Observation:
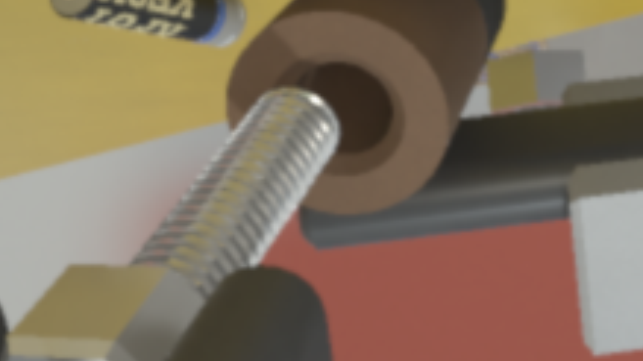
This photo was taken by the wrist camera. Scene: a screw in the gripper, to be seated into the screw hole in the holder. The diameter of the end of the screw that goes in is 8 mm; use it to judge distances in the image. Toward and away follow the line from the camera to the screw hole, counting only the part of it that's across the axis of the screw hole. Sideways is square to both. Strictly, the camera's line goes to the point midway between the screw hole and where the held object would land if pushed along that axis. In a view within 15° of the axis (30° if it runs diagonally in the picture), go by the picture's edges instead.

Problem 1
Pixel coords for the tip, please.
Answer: (298, 122)
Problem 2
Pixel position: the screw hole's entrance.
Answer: (337, 115)
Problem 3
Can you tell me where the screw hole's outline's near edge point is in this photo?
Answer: (364, 78)
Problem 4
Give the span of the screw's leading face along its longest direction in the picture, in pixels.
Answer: 87 px
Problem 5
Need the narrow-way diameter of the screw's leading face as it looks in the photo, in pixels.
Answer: 65 px
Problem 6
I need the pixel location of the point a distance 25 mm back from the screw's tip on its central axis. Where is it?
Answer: (149, 327)
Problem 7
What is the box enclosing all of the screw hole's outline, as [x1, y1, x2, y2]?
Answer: [285, 68, 388, 162]
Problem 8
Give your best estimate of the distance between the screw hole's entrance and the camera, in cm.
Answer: 10.6 cm
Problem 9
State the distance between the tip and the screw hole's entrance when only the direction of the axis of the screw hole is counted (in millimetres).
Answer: 1 mm
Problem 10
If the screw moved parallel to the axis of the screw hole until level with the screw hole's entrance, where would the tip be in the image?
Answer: (301, 118)
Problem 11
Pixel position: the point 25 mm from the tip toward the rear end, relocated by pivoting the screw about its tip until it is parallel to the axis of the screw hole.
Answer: (172, 287)
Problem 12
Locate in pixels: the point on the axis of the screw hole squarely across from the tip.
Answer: (334, 119)
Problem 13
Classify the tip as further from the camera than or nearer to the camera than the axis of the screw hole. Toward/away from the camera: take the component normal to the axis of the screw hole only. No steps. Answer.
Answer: Further
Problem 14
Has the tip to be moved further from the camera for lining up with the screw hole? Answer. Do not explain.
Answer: No
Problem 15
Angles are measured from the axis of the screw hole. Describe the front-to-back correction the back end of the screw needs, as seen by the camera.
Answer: Leaning toward the camera
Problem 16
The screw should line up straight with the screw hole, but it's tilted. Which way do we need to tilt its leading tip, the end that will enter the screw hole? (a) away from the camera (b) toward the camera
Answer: a
